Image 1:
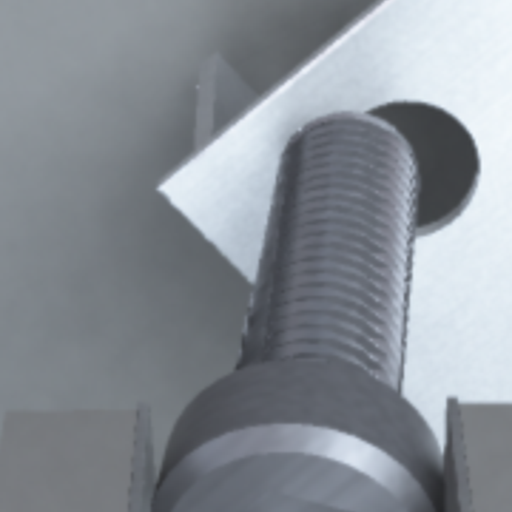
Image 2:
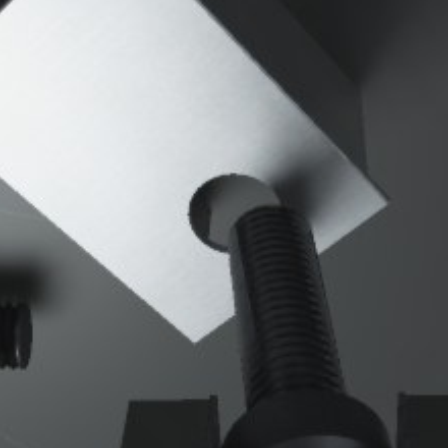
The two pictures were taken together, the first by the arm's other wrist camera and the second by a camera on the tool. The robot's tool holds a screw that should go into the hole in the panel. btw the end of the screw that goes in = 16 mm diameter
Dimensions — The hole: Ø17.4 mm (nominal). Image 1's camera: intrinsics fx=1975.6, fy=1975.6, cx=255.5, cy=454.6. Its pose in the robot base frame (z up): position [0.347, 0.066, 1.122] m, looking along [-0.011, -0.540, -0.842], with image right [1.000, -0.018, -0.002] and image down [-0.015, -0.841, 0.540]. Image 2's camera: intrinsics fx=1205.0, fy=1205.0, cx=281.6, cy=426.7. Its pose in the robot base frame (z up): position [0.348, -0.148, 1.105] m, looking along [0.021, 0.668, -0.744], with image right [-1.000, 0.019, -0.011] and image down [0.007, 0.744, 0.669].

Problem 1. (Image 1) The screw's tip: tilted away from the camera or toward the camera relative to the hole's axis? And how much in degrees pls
toward, 1°
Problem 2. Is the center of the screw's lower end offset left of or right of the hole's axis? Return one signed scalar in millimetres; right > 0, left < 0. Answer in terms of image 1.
-6.2
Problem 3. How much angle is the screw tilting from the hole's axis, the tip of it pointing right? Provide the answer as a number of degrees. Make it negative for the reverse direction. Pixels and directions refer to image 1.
6
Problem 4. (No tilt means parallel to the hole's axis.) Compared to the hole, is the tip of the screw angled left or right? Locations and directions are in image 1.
Right.
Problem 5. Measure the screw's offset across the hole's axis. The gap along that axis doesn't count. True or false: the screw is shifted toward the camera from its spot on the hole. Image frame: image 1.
True
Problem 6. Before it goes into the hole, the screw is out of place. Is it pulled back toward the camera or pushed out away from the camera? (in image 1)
Pulled back
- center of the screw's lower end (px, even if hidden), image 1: (349, 173)
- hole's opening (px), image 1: (404, 171)
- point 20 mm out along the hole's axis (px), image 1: (416, 250)
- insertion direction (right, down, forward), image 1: [0.00, -0.54, 0.84]
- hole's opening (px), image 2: (234, 215)
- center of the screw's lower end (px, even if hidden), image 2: (270, 240)
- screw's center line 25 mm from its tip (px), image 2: (283, 318)
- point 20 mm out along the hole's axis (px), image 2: (230, 277)
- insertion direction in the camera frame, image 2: [0.01, -0.67, 0.74]
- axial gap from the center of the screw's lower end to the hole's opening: 5.1 mm
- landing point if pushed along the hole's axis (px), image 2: (270, 225)
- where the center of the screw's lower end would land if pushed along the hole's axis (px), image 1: (347, 154)
